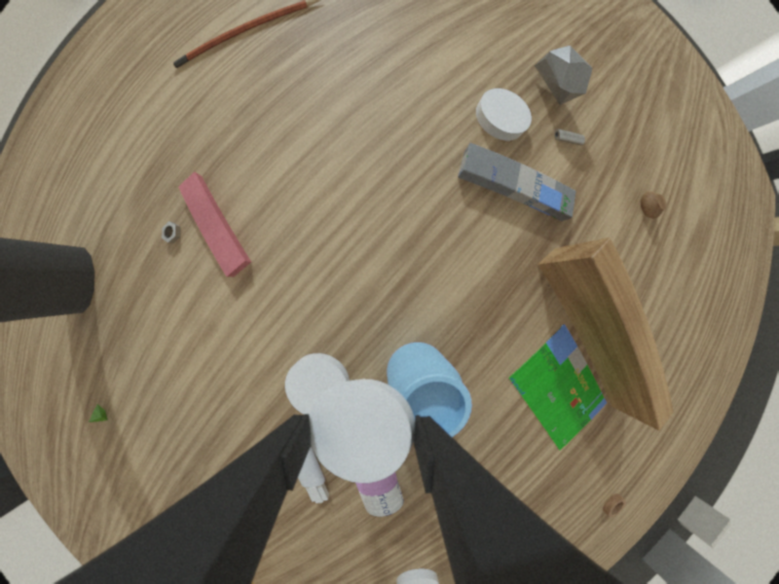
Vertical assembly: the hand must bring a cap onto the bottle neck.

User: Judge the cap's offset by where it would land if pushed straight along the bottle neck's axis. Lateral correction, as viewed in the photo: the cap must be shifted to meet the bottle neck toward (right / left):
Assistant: Right

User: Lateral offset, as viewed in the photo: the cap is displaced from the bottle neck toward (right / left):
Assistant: Left

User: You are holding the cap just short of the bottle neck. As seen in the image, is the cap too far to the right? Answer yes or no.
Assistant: No

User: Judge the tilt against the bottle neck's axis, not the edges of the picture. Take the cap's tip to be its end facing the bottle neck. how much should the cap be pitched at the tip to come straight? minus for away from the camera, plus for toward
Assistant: +18°

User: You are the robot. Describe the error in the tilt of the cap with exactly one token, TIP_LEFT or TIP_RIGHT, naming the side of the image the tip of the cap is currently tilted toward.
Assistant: TIP_RIGHT

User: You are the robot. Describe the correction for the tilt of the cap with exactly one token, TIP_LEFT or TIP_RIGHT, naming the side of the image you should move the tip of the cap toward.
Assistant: TIP_LEFT

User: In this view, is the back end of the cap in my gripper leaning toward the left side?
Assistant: Yes
